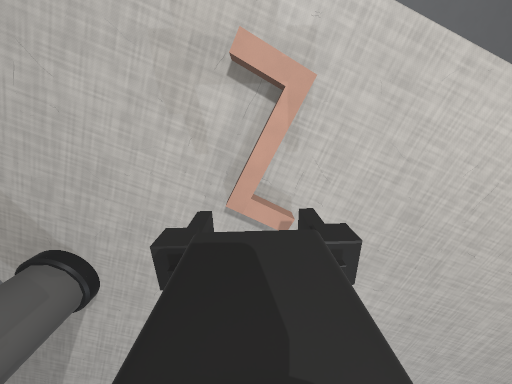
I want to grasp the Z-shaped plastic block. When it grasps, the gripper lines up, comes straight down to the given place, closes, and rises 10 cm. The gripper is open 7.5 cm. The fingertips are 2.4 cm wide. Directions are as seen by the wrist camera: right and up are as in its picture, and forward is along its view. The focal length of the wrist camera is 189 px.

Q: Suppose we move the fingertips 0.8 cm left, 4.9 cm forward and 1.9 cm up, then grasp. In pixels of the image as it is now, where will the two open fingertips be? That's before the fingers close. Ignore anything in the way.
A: (216, 198) and (281, 197)

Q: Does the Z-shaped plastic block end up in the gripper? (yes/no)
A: yes
